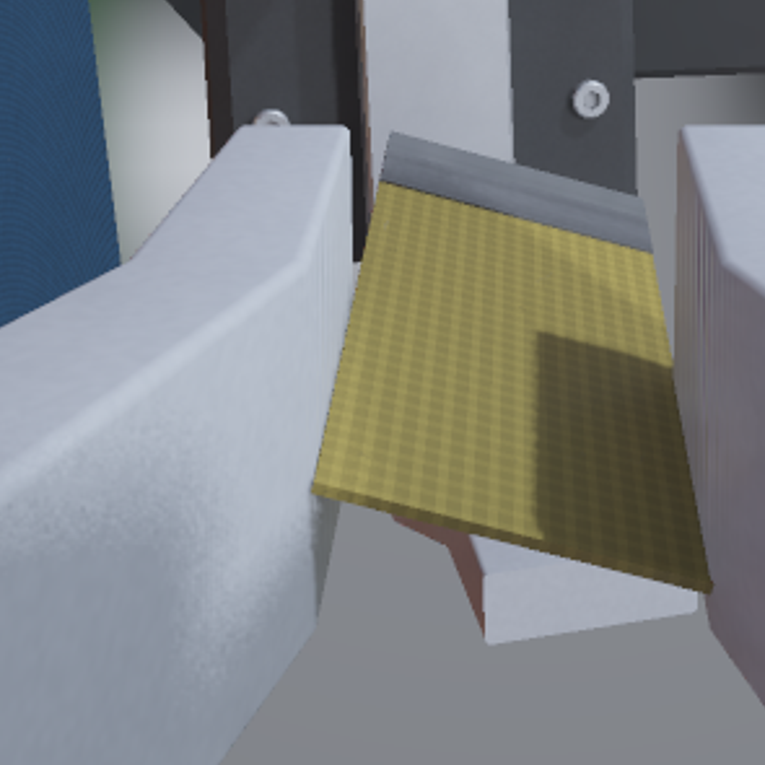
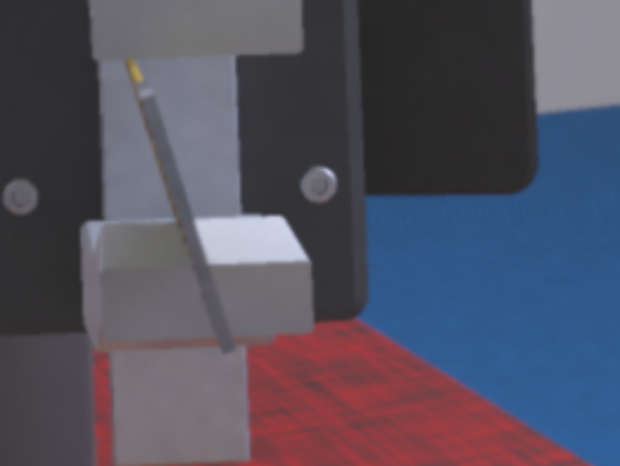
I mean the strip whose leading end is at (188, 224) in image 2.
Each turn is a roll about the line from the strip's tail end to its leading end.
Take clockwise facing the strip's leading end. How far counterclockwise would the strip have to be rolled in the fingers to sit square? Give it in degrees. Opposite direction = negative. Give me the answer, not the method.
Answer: -16
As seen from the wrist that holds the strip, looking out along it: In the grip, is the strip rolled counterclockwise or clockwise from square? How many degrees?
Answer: clockwise, 16 deg
